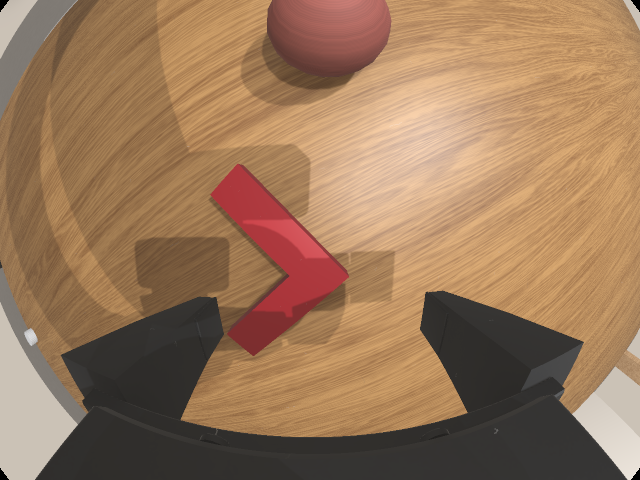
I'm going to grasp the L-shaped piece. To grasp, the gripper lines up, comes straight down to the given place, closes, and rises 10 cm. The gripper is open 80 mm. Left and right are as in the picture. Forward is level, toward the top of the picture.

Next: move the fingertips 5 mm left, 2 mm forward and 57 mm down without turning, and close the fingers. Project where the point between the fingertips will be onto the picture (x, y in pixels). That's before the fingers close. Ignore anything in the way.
(311, 267)

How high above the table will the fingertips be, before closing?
5 mm

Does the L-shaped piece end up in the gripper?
Yes
